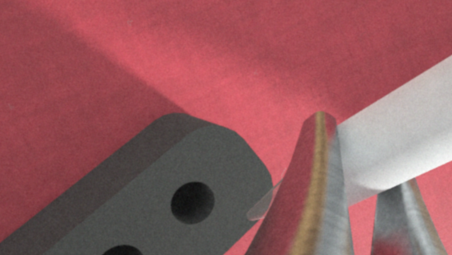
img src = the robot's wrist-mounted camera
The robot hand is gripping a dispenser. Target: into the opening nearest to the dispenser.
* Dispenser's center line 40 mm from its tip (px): (405, 133)
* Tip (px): (250, 215)
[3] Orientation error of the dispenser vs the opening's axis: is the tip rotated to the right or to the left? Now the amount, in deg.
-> Left, 16°
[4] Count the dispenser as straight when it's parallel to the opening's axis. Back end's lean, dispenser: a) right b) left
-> a
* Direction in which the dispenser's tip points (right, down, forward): [-0.67, 0.42, 0.61]
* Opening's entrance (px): (193, 202)
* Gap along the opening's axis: 30.2 mm
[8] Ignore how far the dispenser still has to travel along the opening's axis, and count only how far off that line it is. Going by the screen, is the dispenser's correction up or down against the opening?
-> The correction is down on the screen.
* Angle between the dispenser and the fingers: 82°
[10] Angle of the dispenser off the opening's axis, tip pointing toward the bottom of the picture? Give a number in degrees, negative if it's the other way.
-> +27
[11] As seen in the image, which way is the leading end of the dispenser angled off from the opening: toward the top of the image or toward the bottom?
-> bottom
